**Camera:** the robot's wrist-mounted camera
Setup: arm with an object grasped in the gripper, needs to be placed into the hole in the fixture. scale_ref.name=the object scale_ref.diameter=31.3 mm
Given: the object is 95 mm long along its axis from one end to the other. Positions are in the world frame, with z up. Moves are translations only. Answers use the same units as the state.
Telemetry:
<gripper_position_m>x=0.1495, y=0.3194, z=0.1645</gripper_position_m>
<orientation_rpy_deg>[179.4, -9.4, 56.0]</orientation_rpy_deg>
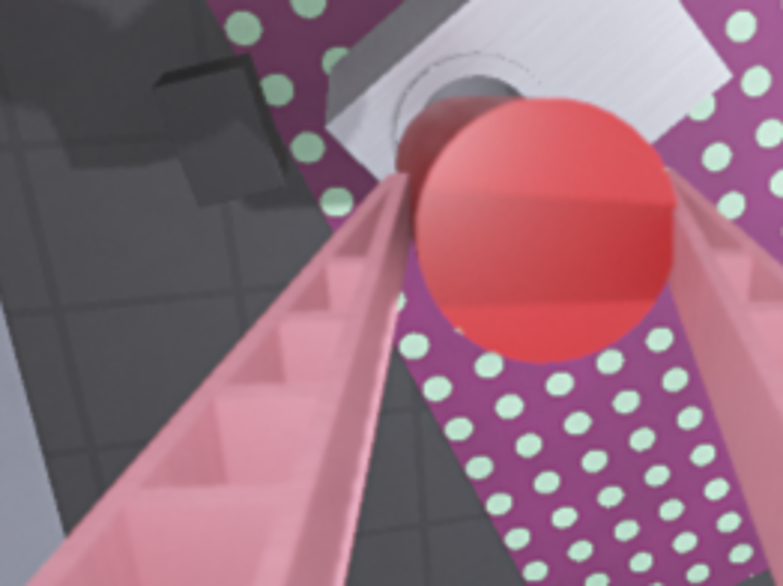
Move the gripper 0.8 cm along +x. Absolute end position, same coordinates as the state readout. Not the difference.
x=0.1575, y=0.3194, z=0.1645
